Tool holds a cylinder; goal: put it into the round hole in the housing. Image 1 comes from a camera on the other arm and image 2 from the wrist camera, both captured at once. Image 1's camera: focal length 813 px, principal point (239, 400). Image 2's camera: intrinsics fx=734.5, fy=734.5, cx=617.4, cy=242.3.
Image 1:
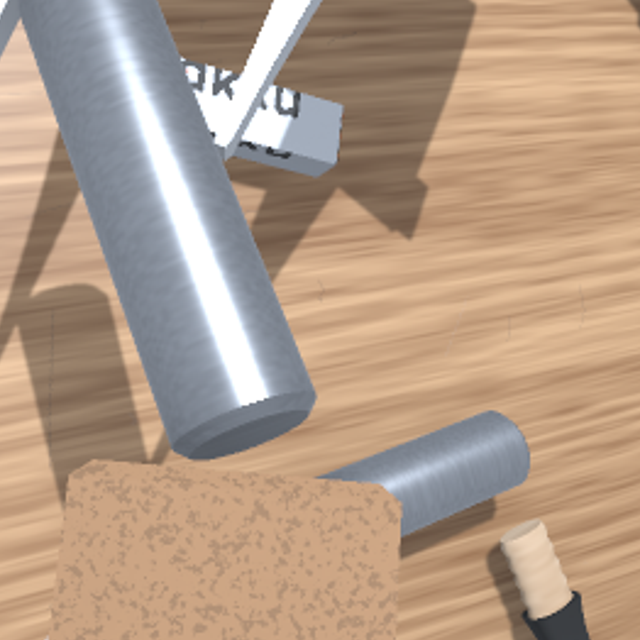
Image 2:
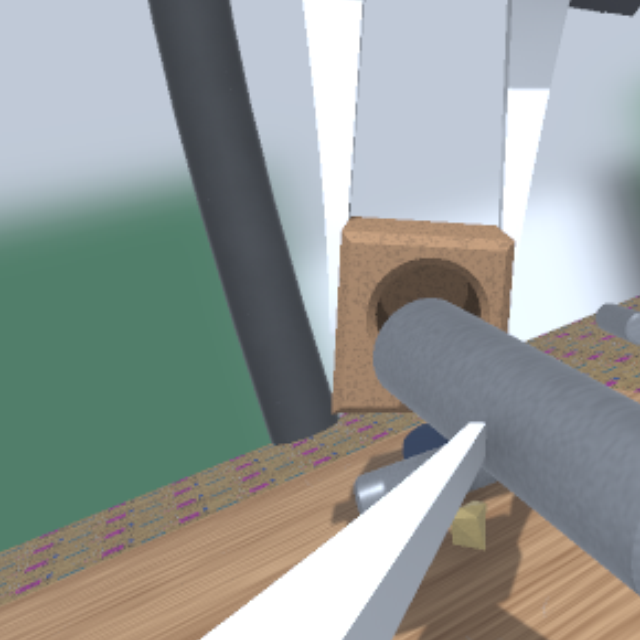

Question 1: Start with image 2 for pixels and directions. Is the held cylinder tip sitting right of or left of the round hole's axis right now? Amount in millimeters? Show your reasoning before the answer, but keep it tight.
Tip at (419, 345), round hole at (429, 317)
Gap along the axis ≈ 7.8 mm
Pushed straight in, it lands at (418, 337)
Its miss has a component of 11.9 px left
Scale that way ≈ 4.43 px/mm
Offset = 11.9 / 4.43 = 2.7 mm
Final answer: Left, 2.7 mm
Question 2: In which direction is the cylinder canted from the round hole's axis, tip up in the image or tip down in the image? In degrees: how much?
Up, 6°
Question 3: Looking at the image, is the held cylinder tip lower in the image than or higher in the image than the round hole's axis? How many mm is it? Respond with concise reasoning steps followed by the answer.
Tip at (419, 345), round hole at (429, 317)
Gap along the axis ≈ 7.8 mm
Pushed straight in, it lands at (418, 337)
Its miss has a component of 19.4 px down in the image
Scale that way ≈ 4.18 px/mm
Offset = 19.4 / 4.18 = 4.6 mm
Final answer: Lower, 4.6 mm
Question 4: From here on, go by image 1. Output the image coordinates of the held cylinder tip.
(249, 436)
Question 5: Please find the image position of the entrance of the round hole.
(230, 484)
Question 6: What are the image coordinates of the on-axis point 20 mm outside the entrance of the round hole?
(242, 348)
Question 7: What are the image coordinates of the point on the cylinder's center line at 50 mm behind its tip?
(144, 156)
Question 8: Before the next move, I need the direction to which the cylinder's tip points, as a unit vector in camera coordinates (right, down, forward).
[0.34, 0.91, -0.24]
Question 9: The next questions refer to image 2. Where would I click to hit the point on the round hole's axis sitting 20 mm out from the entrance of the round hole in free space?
(433, 338)
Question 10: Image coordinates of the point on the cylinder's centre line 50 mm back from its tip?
(550, 432)
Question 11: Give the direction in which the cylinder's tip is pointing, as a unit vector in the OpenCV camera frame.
[-0.65, -0.20, 0.73]
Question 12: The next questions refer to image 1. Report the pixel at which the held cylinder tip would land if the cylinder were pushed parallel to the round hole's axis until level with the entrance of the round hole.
(245, 488)
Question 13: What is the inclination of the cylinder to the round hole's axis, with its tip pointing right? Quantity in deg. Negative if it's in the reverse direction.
25
